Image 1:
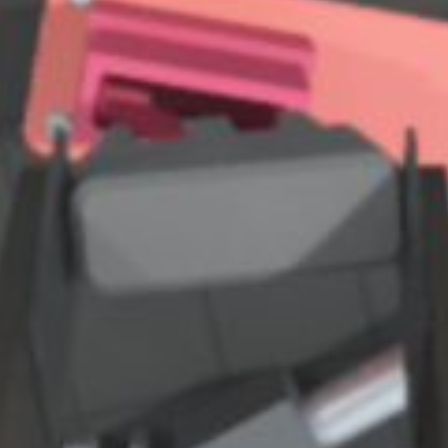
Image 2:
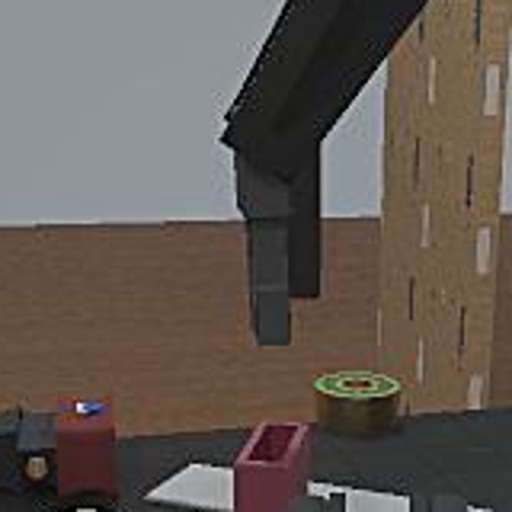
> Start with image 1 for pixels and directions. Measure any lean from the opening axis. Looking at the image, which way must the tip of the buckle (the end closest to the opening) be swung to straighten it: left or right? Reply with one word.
right
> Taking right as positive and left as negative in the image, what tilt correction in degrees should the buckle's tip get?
4.0°
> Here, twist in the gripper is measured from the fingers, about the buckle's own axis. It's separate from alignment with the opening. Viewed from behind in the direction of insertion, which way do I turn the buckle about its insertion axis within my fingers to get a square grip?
Clockwise
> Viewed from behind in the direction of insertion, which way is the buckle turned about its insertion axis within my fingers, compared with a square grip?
Anticlockwise
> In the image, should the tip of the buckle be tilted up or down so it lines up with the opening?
up
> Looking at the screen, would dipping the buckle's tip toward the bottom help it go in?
No
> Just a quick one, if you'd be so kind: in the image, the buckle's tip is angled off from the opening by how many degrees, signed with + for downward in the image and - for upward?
+3.3°
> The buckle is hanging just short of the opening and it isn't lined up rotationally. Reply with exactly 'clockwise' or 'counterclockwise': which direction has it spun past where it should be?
counterclockwise
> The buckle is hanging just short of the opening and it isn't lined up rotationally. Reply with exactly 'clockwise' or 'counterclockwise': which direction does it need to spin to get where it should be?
clockwise
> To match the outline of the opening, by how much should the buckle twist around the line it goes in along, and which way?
Clockwise, 15.2°.
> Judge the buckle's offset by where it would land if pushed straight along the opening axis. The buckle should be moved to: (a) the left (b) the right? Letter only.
a
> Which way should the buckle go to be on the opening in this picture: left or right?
left
